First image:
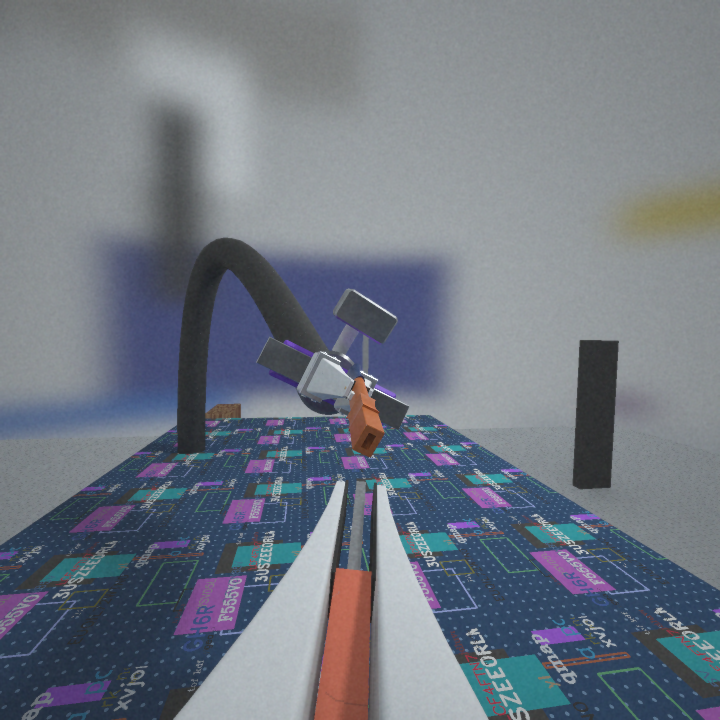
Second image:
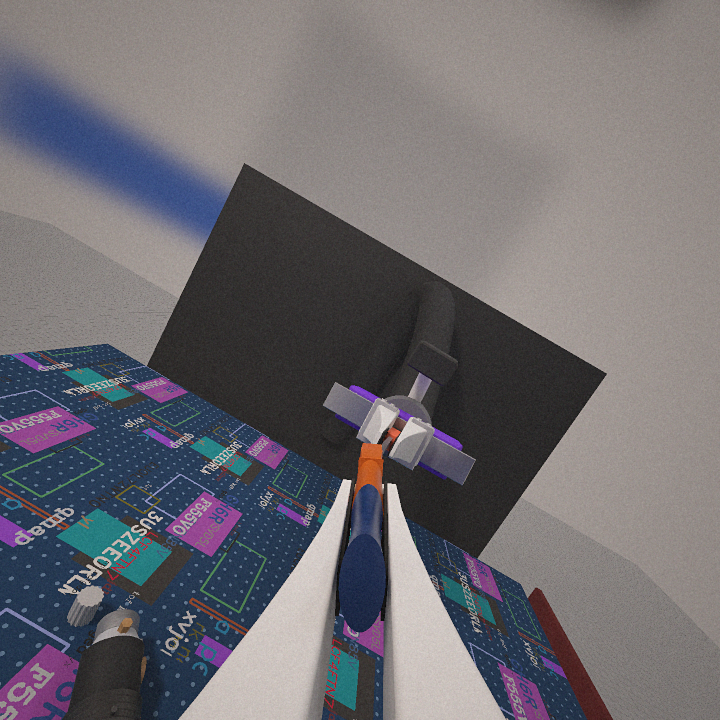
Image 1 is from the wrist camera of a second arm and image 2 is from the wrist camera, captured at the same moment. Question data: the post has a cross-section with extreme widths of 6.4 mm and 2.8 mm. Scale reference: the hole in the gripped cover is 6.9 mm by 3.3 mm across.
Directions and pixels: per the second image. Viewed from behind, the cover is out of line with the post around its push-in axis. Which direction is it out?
Counterclockwise
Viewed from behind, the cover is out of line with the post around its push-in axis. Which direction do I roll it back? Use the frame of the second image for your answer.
Clockwise
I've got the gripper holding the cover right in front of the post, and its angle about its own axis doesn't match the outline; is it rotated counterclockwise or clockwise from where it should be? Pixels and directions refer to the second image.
It's rotated 24° counterclockwise from where it should be.
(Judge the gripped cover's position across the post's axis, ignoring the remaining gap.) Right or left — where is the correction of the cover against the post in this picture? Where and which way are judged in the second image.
Right
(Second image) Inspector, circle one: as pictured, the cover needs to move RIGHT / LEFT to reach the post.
Right
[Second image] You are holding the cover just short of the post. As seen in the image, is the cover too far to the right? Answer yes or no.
No
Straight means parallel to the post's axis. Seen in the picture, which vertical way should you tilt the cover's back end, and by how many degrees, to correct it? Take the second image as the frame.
Up, 3°
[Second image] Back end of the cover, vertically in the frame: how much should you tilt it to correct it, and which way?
3°, up
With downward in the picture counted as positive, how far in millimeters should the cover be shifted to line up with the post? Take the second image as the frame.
+1 mm
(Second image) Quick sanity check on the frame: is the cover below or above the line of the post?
Above
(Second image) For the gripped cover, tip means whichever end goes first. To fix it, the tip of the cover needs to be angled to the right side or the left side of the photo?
It needs to be angled to the right side.
